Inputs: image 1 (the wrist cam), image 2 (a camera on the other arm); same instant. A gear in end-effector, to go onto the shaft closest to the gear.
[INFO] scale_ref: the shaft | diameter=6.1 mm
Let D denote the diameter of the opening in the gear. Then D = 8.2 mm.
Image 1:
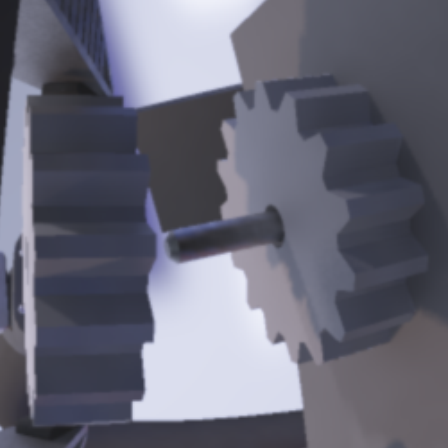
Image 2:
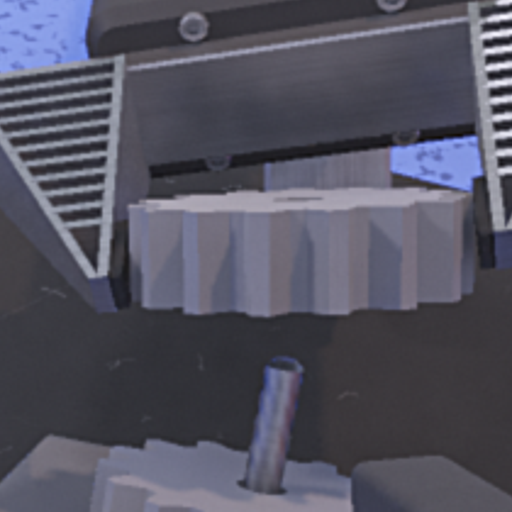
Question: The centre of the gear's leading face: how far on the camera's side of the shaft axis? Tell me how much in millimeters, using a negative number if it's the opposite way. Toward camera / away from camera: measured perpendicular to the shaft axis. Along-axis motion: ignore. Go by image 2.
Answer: -4.7
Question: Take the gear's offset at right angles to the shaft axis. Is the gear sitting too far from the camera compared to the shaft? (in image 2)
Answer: Yes
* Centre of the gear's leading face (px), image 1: [117, 259]
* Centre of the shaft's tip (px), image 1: [166, 249]
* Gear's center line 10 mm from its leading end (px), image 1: [57, 260]
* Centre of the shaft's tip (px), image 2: [286, 359]
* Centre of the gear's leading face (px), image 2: [299, 293]
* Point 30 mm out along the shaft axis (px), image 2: [323, 169]
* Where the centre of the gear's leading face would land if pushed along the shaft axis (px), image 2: [287, 354]
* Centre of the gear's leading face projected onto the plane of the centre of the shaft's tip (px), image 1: [173, 247]
